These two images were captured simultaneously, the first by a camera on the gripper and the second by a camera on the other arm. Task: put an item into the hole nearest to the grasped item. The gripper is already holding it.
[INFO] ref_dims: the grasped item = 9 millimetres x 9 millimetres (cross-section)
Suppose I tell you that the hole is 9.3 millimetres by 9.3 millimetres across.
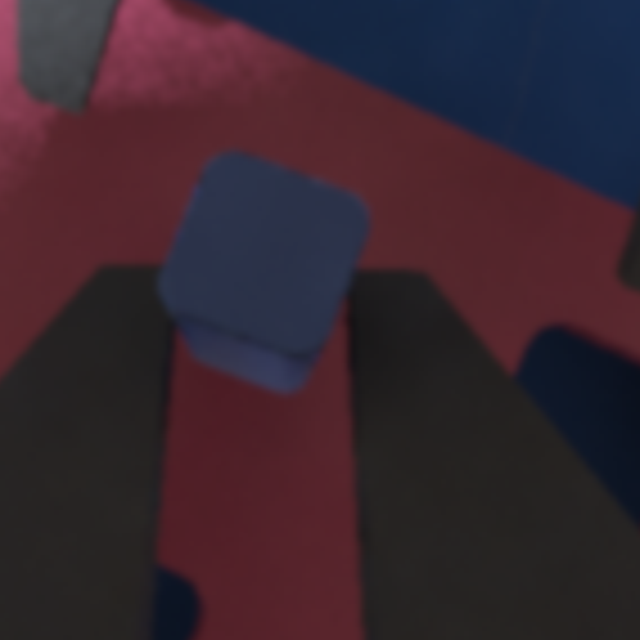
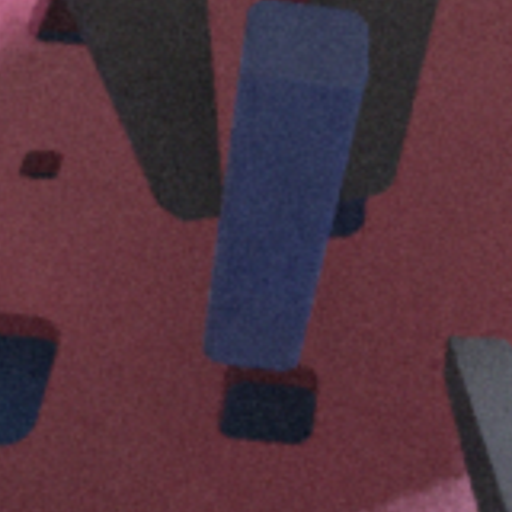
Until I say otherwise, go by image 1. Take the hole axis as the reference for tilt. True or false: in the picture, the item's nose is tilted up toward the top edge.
False
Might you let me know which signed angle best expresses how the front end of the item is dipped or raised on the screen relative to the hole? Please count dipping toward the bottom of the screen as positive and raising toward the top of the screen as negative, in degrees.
+2°
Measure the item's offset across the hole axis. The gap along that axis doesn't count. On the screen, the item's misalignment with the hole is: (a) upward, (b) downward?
(b) downward
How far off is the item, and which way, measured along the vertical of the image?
3 mm toward the bottom
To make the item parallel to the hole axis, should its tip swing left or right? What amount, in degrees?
7 degrees left
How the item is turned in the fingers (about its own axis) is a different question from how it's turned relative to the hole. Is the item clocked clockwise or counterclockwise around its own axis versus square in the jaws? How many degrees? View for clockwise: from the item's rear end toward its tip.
20 degrees clockwise
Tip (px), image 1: (263, 318)
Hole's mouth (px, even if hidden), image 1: (243, 284)
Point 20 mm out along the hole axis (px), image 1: (279, 262)
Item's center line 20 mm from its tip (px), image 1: (264, 285)
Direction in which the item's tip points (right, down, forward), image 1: [-0.03, 0.21, 0.98]
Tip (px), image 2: (252, 329)
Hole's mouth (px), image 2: (268, 401)
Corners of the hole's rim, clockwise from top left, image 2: (227, 358), (320, 366), (312, 446), (213, 437)
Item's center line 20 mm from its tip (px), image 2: (280, 178)
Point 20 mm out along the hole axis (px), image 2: (266, 265)
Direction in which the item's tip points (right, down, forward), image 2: [-0.11, 0.67, 0.74]
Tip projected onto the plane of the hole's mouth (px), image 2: (254, 378)
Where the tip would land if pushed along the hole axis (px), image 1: (250, 323)
